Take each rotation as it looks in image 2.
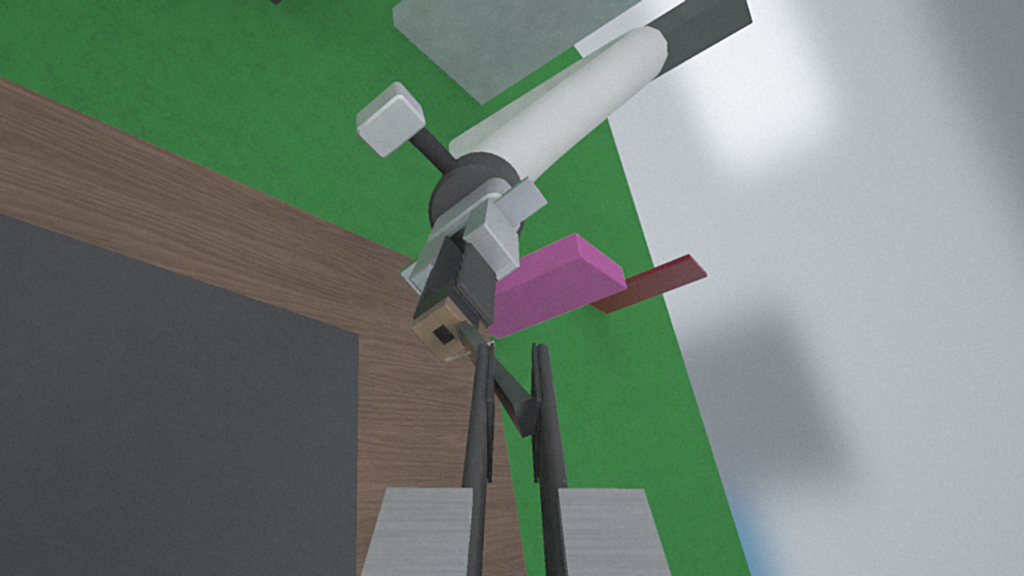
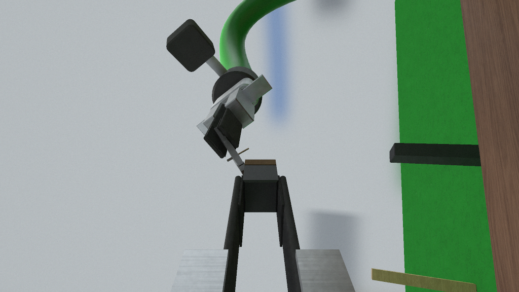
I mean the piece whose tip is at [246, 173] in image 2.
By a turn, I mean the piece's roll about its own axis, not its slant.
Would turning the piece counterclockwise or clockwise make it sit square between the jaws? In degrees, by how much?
Counterclockwise, 15°
